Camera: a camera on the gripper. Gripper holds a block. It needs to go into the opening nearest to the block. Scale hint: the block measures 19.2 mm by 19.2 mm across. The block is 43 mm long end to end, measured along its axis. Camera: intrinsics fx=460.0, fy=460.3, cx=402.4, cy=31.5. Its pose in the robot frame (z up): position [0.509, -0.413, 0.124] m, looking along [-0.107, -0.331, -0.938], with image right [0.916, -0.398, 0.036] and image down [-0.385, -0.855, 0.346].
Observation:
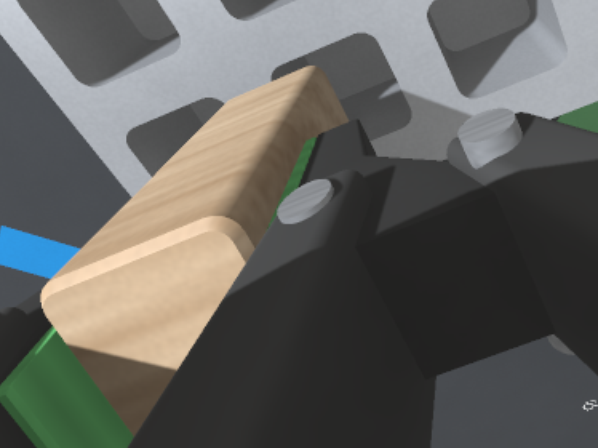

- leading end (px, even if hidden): (294, 128)
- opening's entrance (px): (342, 98)
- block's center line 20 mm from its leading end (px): (261, 192)
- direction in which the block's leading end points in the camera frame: [-0.01, -0.22, 0.98]
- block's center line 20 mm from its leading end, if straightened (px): (267, 208)
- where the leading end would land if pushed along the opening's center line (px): (299, 116)
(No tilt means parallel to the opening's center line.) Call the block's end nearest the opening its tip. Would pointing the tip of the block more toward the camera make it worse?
No
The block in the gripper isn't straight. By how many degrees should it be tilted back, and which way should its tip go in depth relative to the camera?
6.7°, tip toward the camera
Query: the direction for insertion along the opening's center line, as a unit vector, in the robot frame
[0.00, 0.00, -1.00]
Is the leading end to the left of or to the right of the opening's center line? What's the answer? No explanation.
left
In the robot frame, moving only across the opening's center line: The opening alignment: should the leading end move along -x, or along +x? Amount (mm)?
9.0 mm +x
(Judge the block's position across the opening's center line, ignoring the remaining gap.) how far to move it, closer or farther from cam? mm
closer, 5.8 mm
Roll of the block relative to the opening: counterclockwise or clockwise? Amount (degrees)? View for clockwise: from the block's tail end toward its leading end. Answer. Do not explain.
0.0 degrees
